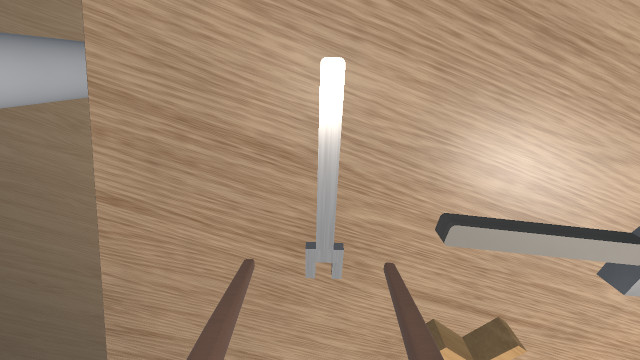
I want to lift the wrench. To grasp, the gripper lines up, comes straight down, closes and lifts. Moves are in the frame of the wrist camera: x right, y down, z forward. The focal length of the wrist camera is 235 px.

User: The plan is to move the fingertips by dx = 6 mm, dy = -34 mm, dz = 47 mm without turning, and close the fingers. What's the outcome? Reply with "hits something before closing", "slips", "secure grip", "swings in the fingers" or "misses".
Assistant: secure grip
